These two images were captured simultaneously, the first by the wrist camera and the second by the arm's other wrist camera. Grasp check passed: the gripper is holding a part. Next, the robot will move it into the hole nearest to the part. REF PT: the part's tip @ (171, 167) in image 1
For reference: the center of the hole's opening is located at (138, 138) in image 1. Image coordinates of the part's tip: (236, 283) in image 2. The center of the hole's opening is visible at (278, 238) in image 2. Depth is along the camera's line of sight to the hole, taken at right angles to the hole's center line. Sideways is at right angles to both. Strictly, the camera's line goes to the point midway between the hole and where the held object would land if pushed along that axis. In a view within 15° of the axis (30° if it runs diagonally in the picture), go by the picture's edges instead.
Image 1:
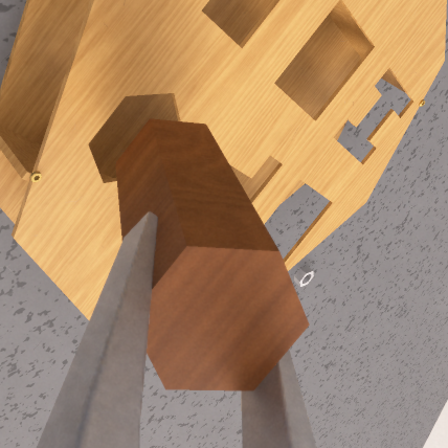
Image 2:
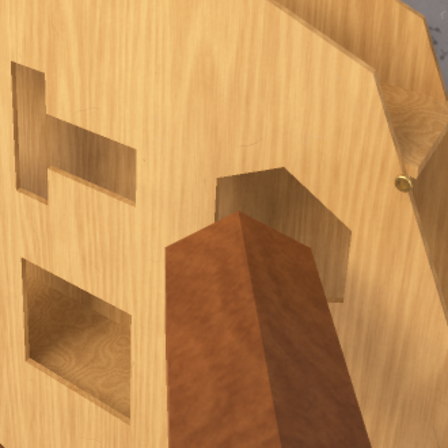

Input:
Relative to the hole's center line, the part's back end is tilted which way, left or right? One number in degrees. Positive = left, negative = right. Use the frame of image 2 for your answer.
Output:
-27
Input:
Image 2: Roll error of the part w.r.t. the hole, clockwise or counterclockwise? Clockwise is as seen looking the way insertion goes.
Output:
Counterclockwise
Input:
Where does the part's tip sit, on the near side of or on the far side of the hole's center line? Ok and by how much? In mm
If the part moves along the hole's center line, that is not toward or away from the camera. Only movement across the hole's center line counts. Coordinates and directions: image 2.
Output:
Far side, 1.1 mm
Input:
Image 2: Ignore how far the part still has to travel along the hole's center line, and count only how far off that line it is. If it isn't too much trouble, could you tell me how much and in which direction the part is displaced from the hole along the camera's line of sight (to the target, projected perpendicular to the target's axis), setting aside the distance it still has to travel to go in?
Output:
1.1 mm away from the camera
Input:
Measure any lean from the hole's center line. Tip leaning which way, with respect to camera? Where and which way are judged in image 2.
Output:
Away from the camera.
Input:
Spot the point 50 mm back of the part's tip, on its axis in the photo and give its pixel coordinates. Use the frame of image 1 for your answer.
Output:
(192, 230)
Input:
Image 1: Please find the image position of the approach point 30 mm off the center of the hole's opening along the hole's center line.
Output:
(185, 184)
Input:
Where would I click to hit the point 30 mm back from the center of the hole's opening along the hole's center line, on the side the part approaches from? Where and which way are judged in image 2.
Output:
(220, 308)
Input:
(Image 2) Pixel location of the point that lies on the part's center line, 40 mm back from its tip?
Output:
(257, 419)
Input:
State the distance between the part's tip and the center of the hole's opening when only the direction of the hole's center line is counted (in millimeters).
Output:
20.1 mm
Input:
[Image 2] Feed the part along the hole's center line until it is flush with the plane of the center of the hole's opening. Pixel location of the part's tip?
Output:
(273, 238)
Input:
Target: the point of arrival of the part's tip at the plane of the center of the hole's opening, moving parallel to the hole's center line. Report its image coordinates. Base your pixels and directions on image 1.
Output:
(141, 138)
